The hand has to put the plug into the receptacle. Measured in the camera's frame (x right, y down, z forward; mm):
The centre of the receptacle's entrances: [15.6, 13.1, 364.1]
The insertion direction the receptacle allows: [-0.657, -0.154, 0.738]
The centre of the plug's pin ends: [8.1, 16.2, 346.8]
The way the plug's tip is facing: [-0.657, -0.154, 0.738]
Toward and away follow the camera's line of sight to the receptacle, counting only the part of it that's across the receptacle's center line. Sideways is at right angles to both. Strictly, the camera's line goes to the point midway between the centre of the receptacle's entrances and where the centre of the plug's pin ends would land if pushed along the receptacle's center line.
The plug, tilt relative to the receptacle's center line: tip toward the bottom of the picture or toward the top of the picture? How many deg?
0.0 degrees

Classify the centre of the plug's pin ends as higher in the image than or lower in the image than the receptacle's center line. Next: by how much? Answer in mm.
Lower, 5.5 mm

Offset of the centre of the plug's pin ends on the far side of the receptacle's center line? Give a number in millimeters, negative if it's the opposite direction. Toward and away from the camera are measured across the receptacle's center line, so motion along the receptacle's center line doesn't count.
-16.3
